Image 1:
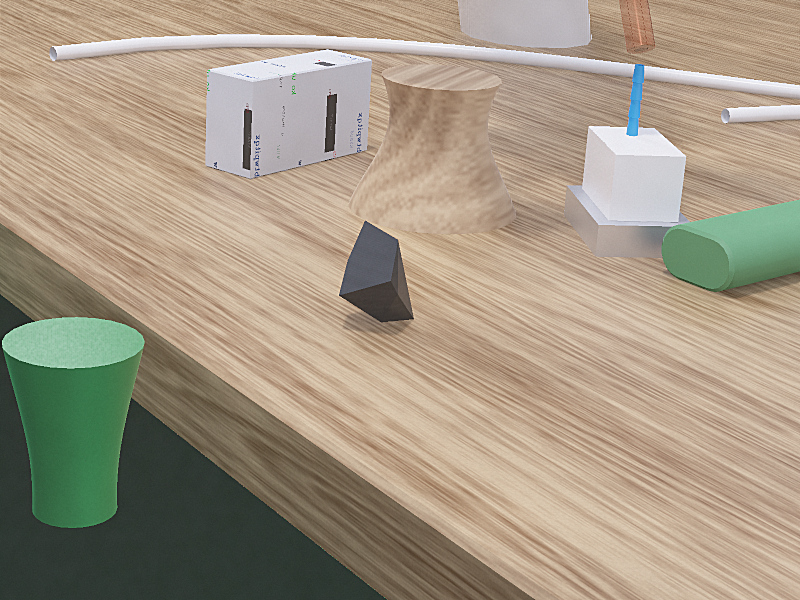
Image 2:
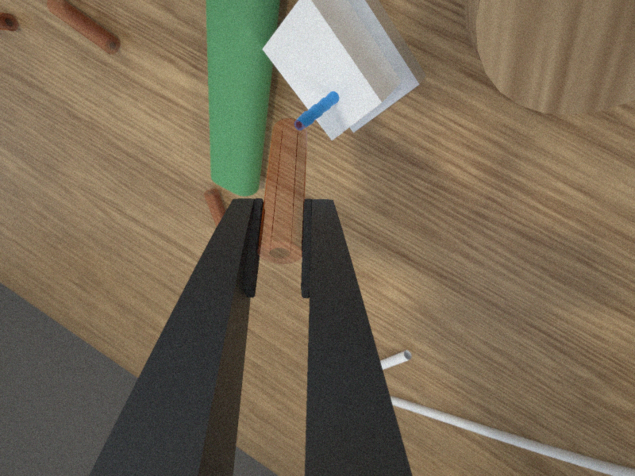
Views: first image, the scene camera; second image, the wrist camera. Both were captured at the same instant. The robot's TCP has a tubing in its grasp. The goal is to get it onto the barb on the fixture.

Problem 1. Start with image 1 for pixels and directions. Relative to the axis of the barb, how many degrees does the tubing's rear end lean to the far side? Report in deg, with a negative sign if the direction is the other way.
25
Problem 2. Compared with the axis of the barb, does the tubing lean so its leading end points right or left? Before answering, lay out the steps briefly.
Leading end at [641, 49]
10 mm back along its center line: [636, 21]
If it were straight, that would be at [644, 20]
The difference has a component of 7.5 px left
At about 2.93 px/mm, that's 7.5 / 2.93 = 2.6 mm
Its rear end leans asin(2.6 / 10) = 15° that way, so its leading end points right
Answer: Right
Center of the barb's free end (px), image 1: [639, 64]
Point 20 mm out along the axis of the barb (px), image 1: [646, 7]
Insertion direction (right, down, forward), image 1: [-0.06, 0.94, 0.34]
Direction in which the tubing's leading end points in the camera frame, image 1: [0.13, 0.98, -0.13]
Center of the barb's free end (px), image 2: [298, 125]
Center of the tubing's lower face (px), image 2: [290, 132]
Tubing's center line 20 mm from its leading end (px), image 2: [285, 185]
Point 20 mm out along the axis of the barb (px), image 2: [261, 155]
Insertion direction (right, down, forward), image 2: [0.44, -0.61, 0.66]
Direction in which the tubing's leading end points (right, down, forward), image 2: [0.01, -0.84, 0.55]
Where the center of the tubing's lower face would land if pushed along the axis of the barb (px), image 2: [299, 124]
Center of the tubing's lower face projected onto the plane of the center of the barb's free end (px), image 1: [639, 64]
